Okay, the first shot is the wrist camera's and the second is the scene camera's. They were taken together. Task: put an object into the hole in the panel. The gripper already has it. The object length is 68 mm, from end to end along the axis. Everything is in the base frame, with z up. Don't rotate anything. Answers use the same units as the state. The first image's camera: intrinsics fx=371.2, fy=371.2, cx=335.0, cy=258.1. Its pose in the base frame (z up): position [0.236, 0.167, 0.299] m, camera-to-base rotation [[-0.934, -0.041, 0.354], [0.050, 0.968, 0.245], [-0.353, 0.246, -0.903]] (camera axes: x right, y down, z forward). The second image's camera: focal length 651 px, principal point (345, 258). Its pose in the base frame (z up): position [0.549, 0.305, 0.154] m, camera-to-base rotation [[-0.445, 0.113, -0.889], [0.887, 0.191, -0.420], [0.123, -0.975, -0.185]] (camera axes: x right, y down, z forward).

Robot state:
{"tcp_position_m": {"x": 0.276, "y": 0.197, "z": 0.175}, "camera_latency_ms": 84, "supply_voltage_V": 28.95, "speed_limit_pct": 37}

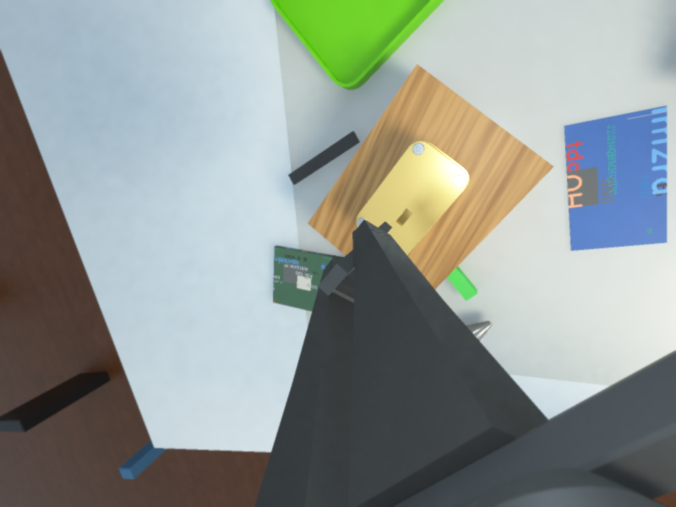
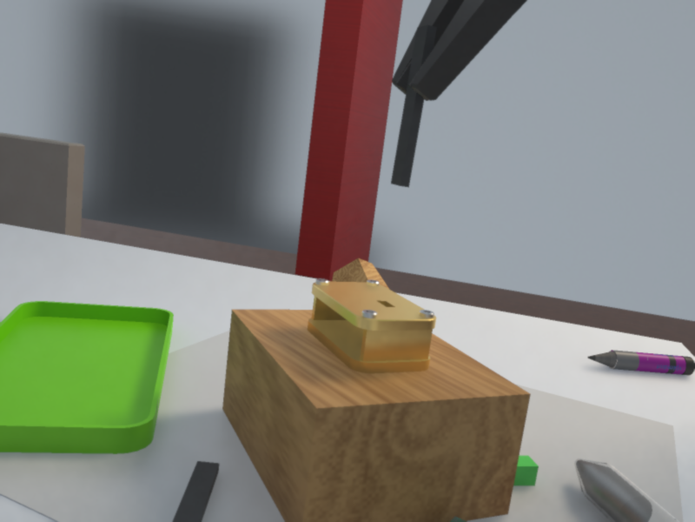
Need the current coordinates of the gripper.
{"x": 0.276, "y": 0.197, "z": 0.175}

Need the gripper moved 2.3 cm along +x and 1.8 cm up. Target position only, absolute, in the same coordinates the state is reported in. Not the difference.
{"x": 0.299, "y": 0.197, "z": 0.193}
